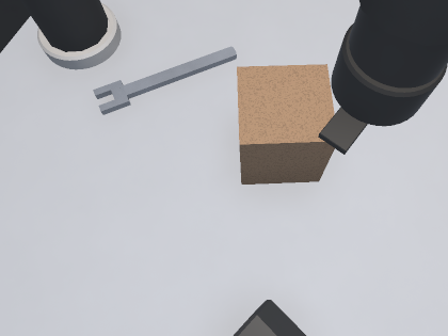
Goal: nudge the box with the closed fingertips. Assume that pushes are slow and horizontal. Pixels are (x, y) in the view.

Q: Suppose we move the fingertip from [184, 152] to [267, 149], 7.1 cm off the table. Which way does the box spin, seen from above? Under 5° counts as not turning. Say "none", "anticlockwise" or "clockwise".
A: anticlockwise
